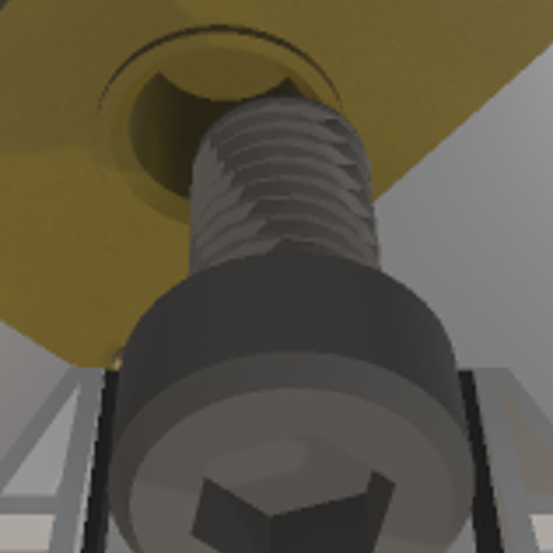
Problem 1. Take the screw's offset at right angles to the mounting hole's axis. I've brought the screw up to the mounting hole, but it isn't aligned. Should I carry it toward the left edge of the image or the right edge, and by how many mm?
The left edge, 6.8 mm
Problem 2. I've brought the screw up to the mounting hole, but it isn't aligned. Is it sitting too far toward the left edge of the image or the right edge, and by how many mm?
The right edge, 6.8 mm
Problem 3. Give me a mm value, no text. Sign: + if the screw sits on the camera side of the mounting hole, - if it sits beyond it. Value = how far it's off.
-2.3
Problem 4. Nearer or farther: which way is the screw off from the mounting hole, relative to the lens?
Farther
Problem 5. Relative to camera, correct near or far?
Near
